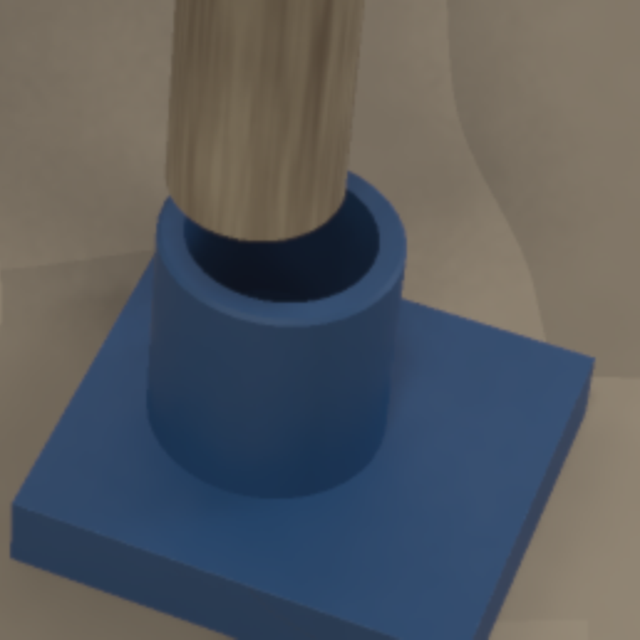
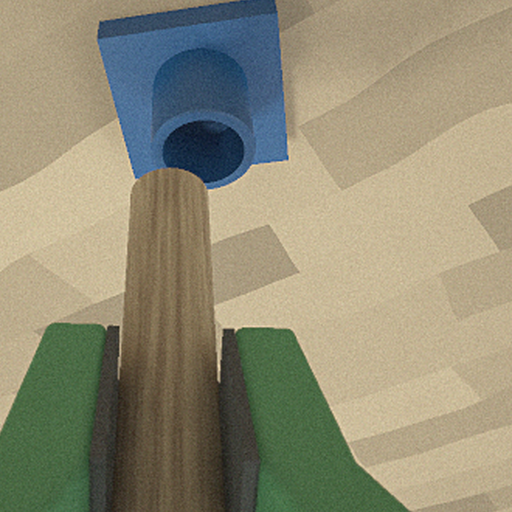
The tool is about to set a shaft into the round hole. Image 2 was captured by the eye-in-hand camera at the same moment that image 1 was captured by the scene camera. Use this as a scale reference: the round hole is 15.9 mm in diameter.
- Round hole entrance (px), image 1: (281, 233)
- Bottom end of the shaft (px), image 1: (255, 178)
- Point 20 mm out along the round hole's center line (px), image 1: (297, 52)
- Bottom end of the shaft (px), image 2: (169, 197)
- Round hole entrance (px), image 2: (203, 152)
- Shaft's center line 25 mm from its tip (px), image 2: (169, 309)
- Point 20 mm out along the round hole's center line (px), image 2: (207, 228)
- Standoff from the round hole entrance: 11.7 mm
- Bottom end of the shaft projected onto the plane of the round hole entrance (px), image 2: (169, 154)
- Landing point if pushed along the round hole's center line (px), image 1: (246, 283)
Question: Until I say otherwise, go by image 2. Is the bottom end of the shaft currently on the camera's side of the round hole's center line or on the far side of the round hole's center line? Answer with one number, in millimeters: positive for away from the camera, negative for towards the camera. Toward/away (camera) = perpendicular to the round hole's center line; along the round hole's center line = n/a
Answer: 0.3
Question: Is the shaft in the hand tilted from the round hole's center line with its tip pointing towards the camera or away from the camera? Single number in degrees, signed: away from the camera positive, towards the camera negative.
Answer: 0.0
